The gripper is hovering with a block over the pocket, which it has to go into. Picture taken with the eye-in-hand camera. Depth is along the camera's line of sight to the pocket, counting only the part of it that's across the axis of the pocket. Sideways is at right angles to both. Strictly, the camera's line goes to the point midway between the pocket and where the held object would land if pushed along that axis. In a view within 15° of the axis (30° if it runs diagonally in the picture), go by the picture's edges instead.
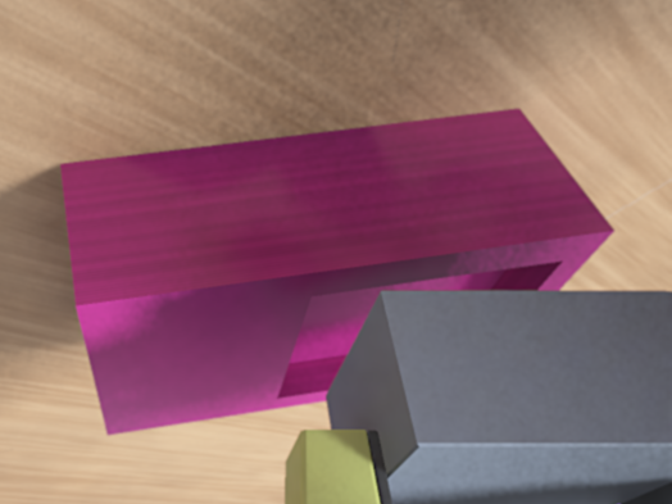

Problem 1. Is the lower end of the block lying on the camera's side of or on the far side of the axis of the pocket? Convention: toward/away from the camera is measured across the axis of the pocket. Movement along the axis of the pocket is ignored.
camera's side

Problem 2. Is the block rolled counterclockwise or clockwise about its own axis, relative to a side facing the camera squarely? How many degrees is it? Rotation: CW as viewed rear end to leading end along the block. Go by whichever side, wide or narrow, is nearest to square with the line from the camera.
clockwise, 33 deg

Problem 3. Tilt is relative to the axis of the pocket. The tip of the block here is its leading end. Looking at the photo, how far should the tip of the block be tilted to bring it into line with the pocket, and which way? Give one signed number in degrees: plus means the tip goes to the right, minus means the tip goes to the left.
-8°

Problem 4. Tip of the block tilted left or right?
Right

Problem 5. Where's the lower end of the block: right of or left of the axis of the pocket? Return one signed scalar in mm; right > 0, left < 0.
10.1

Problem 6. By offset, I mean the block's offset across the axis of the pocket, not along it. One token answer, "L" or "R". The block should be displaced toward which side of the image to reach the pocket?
L
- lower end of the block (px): [472, 349]
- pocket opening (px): [402, 338]
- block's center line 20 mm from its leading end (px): [507, 458]
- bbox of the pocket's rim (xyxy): [276, 260, 563, 398]
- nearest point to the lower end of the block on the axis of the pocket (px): [431, 402]
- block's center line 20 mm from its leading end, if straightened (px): [528, 456]
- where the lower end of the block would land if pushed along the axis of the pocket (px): [434, 278]
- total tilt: 10 deg
